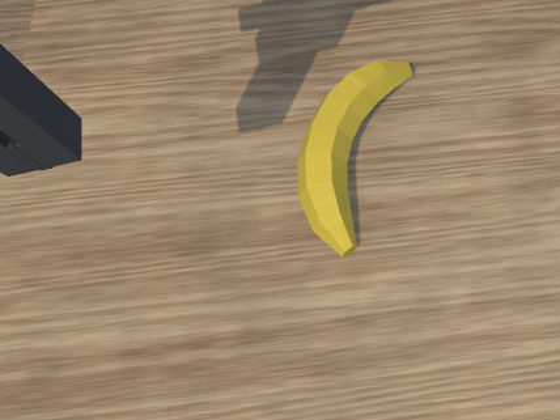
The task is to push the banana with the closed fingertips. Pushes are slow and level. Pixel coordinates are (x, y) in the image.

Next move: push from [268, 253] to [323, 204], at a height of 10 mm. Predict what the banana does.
It slides, and turns counterclockwise by about 15° (seen from above).
